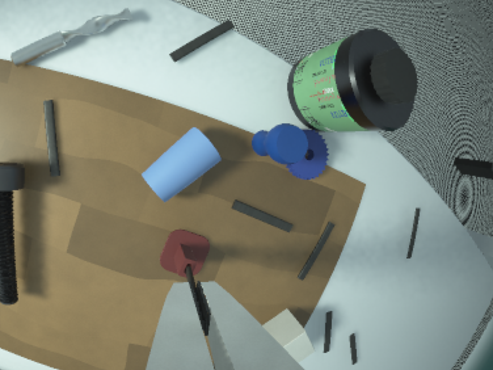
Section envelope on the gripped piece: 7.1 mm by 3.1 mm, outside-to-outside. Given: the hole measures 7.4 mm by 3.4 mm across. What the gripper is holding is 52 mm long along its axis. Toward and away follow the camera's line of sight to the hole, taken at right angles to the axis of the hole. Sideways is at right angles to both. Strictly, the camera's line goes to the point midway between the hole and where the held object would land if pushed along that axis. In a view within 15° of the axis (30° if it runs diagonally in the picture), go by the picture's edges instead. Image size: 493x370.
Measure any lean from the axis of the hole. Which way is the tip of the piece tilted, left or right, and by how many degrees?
Right, 3 degrees
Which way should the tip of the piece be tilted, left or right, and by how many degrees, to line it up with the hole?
Left, 3 degrees
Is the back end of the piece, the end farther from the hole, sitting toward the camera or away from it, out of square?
Away from it
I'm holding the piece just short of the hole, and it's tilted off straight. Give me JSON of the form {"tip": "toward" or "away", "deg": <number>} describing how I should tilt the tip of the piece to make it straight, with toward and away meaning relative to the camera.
{"tip": "away", "deg": 4}
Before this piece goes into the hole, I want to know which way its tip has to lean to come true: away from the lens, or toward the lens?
Away from the lens
